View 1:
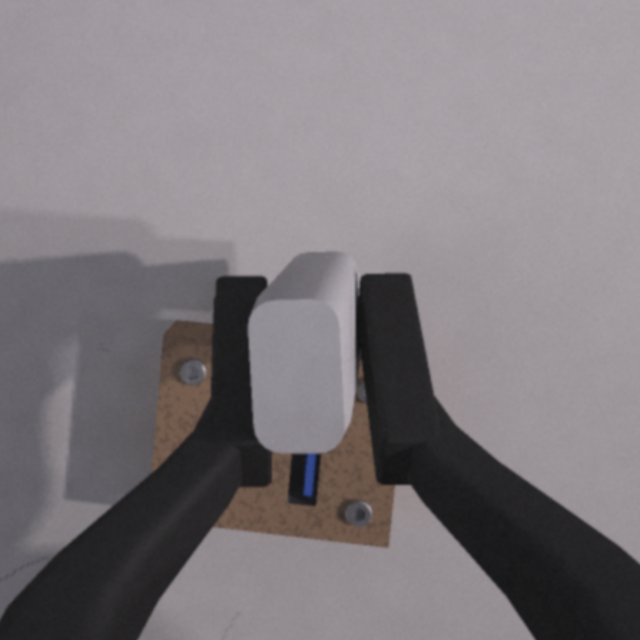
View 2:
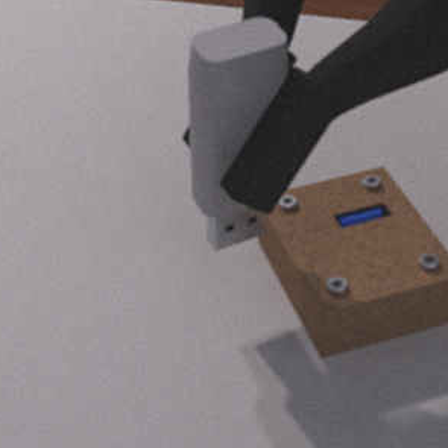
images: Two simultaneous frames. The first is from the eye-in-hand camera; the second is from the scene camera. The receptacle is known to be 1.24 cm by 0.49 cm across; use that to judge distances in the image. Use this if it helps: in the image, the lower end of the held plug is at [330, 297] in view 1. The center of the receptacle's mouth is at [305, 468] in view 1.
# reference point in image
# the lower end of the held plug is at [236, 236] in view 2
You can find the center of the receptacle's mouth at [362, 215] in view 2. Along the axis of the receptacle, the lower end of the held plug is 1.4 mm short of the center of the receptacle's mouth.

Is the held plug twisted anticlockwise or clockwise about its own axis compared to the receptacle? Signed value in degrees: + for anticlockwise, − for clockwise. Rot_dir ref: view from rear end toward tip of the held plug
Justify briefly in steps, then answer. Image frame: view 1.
Across its tip, its midline runs from [316, 297] to [344, 296]
Matched to the receptacle, that would run from [316, 295] to [344, 298]
So it's rolled about 8° anticlockwise
So: +8
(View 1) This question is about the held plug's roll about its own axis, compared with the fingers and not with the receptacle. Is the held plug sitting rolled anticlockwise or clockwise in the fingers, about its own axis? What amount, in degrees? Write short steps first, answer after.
Across its tip, its midline runs from [316, 297] to [344, 296]
Square in the fingers, that would run from [316, 297] to [344, 297]
So it's rolled about 2° anticlockwise
So: anticlockwise, 2 degrees
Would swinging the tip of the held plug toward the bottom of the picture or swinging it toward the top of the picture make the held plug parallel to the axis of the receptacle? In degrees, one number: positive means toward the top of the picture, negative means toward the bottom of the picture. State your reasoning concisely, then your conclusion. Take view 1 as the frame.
Tip at [330, 297]
30 mm back along its center line: [313, 338]
If it were straight, that would be at [334, 333]
The difference has a component of 4.8 px toward the bottom of the picture
At about 7.86 px/mm, that's 4.8 / 7.86 = 0.6 mm
Its rear end leans asin(0.6 / 30) = 1° that way, so its tip points toward the top of the picture
So: -1
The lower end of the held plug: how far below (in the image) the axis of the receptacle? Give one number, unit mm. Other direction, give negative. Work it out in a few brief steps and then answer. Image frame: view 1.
Tip at [330, 297], receptacle at [305, 468]
Gap along the axis ≈ 1.4 mm
Pushed straight in, it lands at [330, 295]
Its miss has a component of 173.1 px toward the top of the picture
Scale that way ≈ 6.06 px/mm
Offset = 173.1 / 6.06 = 28.6 mm
So: -28.6
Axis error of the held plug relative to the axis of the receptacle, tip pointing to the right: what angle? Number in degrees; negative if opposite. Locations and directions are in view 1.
+5
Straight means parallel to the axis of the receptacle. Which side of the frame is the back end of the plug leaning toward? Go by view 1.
Left
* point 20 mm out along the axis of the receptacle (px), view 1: [303, 518]
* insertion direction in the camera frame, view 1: [0.07, -0.06, 1.00]
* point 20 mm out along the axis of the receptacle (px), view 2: [367, 138]
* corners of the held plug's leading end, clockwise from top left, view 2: [206, 238], [256, 222], [265, 235], [215, 252]
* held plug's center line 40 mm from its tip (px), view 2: [238, 80]
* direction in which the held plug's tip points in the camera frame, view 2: [0.00, 0.66, 0.75]
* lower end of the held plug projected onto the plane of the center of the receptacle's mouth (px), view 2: [236, 242]
